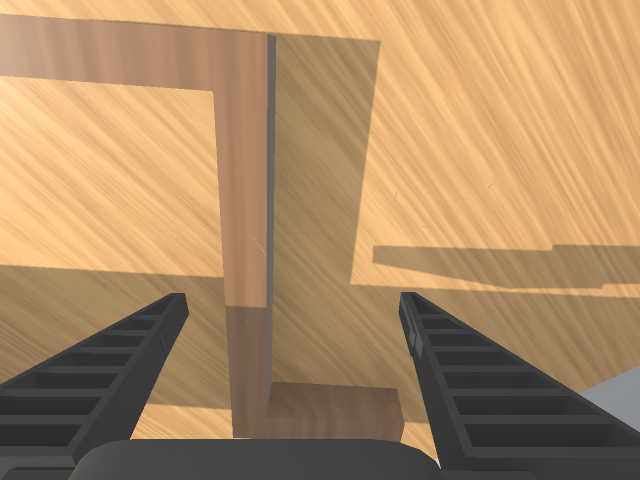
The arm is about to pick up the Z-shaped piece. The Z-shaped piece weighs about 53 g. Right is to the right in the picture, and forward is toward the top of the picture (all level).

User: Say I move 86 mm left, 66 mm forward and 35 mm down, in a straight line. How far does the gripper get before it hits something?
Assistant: About 66 mm
